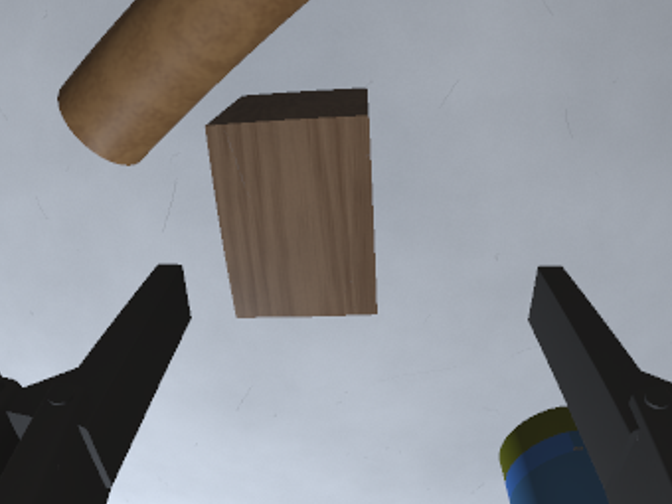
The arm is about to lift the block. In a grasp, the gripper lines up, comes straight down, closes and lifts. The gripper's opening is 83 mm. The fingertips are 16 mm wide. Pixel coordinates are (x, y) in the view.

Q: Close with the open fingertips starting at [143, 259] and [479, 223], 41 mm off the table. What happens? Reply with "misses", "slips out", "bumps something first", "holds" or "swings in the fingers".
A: misses
